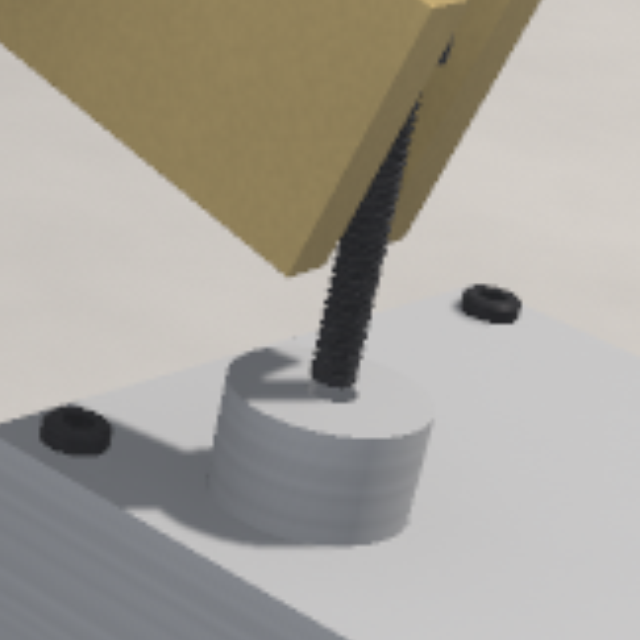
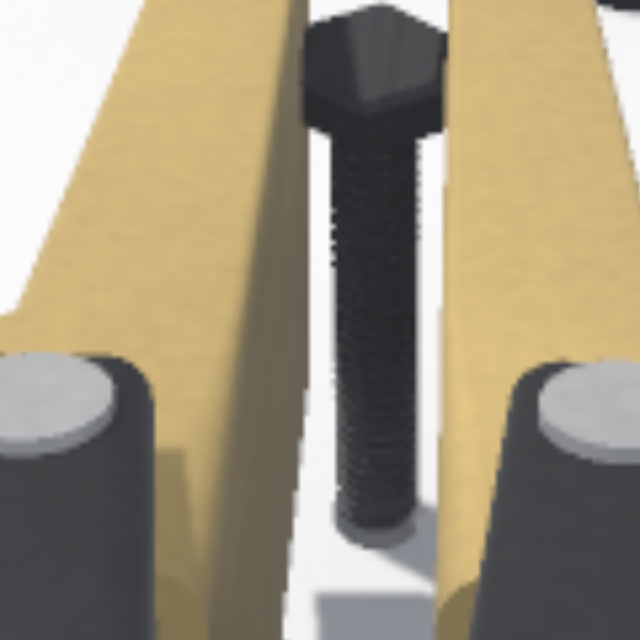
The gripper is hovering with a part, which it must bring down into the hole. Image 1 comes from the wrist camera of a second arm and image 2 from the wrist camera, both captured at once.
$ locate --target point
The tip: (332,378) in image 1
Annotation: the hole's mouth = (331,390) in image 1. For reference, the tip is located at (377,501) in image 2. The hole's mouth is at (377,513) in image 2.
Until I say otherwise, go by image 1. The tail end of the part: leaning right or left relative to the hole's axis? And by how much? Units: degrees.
0.0 degrees
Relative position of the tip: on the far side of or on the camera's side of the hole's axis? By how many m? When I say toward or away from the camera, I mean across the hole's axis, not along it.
0.0001 m to the far side
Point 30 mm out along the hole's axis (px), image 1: (414,18)
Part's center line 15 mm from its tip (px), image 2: (376,286)
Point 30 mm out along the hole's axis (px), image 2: (374,54)
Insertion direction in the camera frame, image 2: [-0.02, 0.79, 0.61]
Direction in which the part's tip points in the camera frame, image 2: [-0.02, 0.79, 0.61]
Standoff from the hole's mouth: 0.0010 m
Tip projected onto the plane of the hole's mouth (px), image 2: (377,514)
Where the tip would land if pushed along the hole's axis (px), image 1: (329,390)
